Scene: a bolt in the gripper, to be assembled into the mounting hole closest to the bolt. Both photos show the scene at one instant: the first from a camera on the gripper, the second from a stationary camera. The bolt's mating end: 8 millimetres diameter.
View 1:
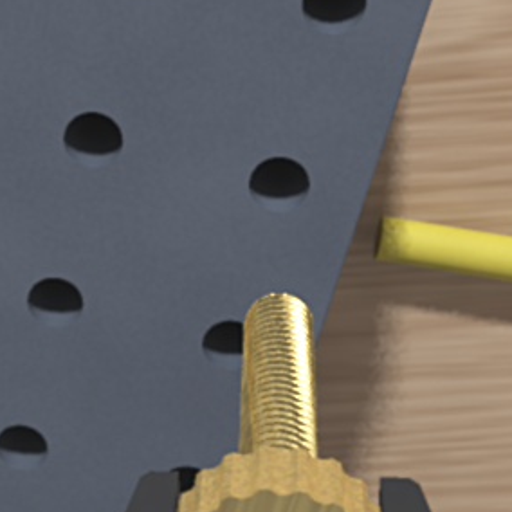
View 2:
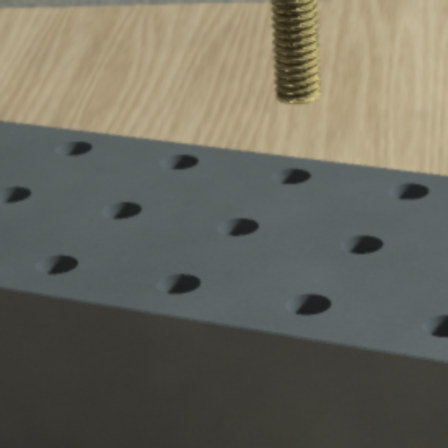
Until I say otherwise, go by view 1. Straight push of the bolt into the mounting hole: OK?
Yes. It's lined up and straight, so slide it straight in.
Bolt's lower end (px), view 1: (279, 321)
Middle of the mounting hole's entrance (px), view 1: (279, 184)
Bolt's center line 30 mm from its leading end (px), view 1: (278, 467)
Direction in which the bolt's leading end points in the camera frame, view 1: [0.14, -0.45, 0.88]
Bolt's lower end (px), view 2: (298, 96)
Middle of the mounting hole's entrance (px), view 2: (308, 304)
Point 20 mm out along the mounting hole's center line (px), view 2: (303, 202)
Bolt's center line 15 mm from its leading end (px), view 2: (294, 8)
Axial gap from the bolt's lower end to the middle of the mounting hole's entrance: 39.3 mm
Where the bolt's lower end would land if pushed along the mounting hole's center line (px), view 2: (307, 304)
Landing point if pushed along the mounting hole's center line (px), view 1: (279, 185)
